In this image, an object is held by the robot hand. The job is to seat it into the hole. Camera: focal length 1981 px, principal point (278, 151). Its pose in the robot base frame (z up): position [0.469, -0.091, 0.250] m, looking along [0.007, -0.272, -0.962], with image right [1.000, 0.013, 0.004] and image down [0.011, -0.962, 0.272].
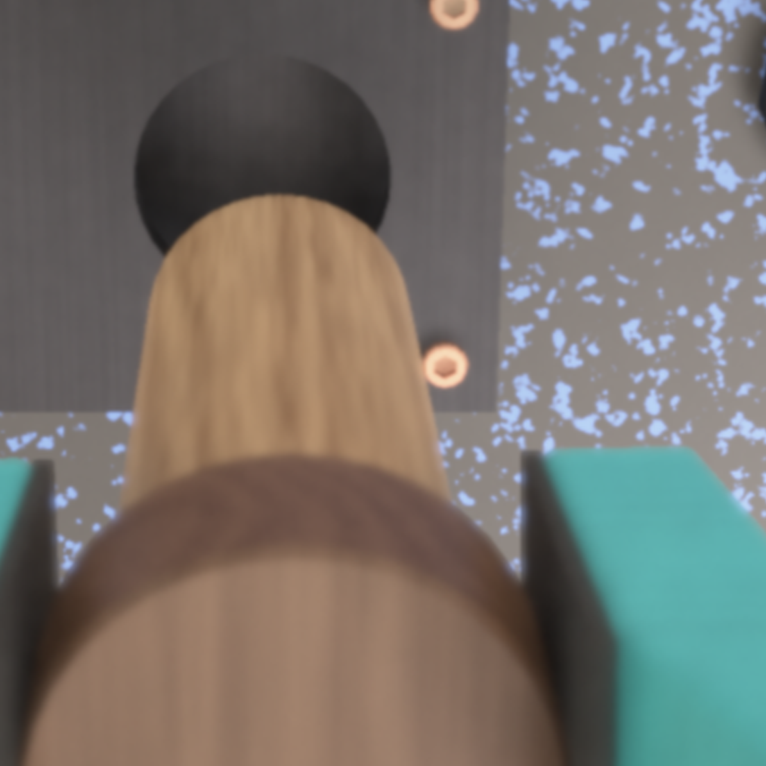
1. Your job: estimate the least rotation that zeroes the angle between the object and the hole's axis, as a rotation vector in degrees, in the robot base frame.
[0, 0, 0]
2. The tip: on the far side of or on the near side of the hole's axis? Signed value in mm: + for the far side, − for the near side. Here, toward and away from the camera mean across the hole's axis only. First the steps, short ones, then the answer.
Tip at (279, 311), hole at (262, 179)
Gap along the axis ≈ 27.2 mm
Pushed straight in, it lands at (278, 216)
Its miss has a component of 36.6 px to the far side
Scale that way ≈ 9.62 px/mm
Offset = 36.6 / 9.62 = 3.8 mm
Answer: 3.8
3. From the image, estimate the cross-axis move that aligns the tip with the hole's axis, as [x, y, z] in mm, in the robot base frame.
[-1.6, 3.8, 0.0]
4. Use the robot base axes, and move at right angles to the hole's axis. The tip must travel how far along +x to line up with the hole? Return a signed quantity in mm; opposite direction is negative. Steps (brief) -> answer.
Move right ≈ -1.6 mm, along [1.00, 0.01, 0.00]
Move to the far side ≈ -3.8 mm, along [0.01, -1.00, 0.00]
x: -1.6 × 1.0 + -3.8 × 0.01 = -1.6 mm
Answer: -1.6
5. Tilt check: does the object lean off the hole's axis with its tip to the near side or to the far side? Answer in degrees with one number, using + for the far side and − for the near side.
0
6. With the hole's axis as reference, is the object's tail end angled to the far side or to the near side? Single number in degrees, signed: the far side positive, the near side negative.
0
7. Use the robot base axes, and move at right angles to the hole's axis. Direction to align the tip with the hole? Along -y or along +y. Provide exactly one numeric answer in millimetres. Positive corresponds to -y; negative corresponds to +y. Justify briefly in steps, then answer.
Move right ≈ -1.6 mm, along [1.00, 0.01, 0.00]
Move to the far side ≈ -3.8 mm, along [0.01, -1.00, 0.00]
y: -1.6 × 0.01 + -3.8 × -1.0 = 3.8 mm
Answer: -3.8
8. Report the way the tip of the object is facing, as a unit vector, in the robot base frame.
[-0.01, 0.00, -1.00]
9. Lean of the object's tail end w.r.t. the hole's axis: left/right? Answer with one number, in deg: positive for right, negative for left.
0
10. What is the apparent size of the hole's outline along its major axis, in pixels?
257 px
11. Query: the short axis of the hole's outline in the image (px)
245 px
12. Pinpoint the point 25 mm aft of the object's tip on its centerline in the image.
(282, 429)
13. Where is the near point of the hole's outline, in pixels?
(262, 53)
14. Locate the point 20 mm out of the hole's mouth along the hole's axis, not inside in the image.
(261, 243)
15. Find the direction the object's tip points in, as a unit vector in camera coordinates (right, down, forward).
[-0.01, -0.27, 0.96]
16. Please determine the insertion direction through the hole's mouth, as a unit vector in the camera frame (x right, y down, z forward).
[0.00, -0.27, 0.96]
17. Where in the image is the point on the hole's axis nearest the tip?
(261, 270)
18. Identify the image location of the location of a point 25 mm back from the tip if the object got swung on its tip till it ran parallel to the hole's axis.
(280, 429)
